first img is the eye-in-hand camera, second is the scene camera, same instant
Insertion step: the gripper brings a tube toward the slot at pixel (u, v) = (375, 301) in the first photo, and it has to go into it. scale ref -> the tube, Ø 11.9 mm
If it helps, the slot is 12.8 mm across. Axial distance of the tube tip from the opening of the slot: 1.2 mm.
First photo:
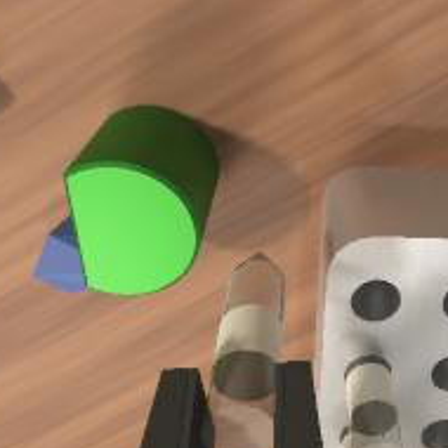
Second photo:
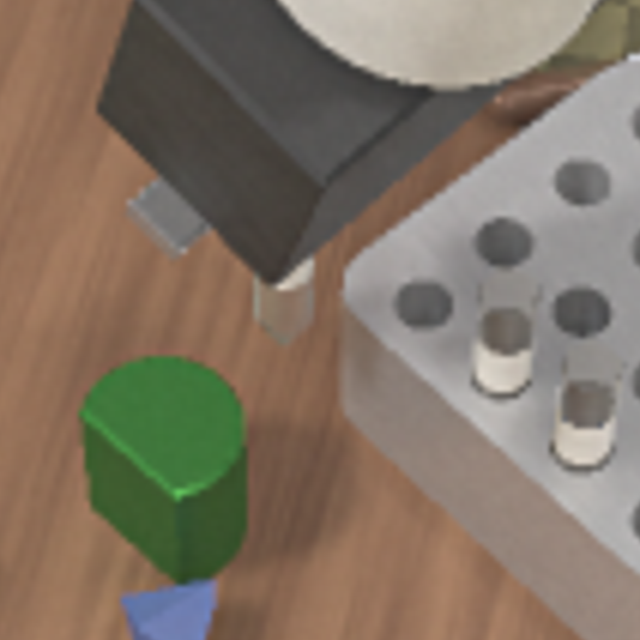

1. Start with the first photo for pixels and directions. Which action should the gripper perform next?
Shift the tube 27.2 mm right and 14.6 mm farther from the camera. Then push it straight in.
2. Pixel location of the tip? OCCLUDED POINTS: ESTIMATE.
(259, 258)
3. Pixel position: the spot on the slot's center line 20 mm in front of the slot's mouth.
(384, 352)
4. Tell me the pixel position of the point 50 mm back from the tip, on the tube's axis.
(242, 413)
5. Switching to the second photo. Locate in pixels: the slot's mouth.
(423, 304)
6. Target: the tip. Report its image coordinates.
(283, 339)
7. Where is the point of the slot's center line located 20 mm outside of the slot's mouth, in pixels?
(427, 249)
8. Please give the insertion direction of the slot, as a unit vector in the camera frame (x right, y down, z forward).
[-0.03, 0.48, 0.88]
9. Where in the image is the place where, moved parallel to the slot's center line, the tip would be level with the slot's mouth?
(283, 343)
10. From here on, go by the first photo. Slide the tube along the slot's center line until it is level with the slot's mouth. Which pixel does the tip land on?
(260, 255)
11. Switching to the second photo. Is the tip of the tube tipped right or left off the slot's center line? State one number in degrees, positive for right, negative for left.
0
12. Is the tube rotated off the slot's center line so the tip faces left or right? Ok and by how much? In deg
0 degrees
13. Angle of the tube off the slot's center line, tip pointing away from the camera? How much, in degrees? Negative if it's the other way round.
0
